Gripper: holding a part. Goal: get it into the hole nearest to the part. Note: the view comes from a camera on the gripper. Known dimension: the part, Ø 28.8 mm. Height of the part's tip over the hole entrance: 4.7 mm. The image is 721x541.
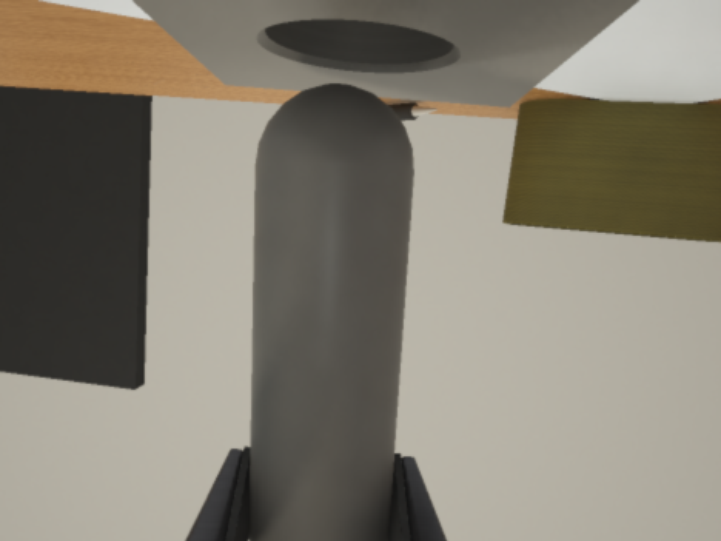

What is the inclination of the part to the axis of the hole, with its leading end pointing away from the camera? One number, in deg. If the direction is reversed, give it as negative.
0

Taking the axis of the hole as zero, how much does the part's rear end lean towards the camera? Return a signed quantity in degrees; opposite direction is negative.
0

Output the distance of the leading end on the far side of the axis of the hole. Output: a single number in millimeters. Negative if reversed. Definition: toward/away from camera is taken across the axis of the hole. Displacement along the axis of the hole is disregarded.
+6.9

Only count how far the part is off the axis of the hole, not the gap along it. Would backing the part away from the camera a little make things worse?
Yes

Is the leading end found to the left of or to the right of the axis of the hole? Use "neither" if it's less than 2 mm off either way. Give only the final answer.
Left

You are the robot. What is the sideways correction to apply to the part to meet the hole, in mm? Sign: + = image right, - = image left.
+2.8 mm

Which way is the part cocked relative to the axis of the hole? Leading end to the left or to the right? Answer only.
Left

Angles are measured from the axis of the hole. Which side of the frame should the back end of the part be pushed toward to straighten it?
Left

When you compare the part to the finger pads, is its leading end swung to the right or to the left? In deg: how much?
0°
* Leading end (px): x=338, y=86
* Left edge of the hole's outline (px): x=264, y=41
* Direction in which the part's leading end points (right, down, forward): [0.04, -0.97, -0.23]
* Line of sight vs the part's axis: 80°
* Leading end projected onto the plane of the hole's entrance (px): x=340, y=58
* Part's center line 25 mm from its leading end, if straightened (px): x=325, y=230
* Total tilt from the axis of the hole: 3°
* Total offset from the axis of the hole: 7.4 mm
